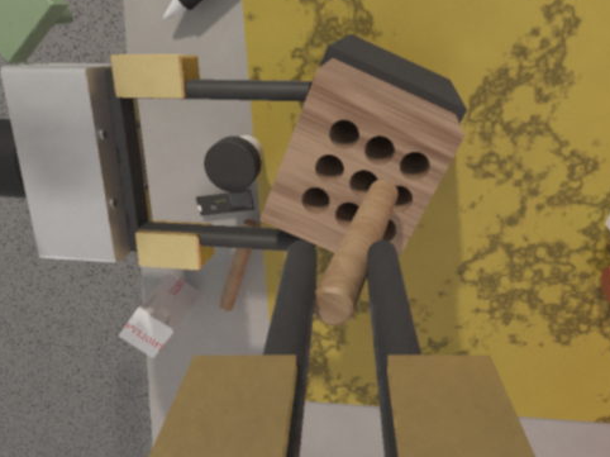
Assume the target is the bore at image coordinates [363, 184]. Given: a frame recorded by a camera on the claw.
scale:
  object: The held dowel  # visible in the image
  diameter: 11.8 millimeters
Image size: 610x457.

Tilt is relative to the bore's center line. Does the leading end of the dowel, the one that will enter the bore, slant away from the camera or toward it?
toward

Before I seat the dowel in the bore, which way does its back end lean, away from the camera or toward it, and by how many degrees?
Away from the camera, by 3 degrees.

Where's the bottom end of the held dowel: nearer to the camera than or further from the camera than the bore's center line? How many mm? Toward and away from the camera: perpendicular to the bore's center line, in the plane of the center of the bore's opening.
nearer, 2 mm

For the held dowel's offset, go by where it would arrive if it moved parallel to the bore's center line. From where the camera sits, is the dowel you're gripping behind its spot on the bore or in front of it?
In front
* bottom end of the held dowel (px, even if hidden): (383, 192)
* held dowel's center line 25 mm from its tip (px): (372, 217)
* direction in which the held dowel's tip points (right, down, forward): [0.24, -0.42, 0.87]
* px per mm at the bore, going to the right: 2.3
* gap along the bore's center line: 11 mm
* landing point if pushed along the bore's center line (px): (384, 183)
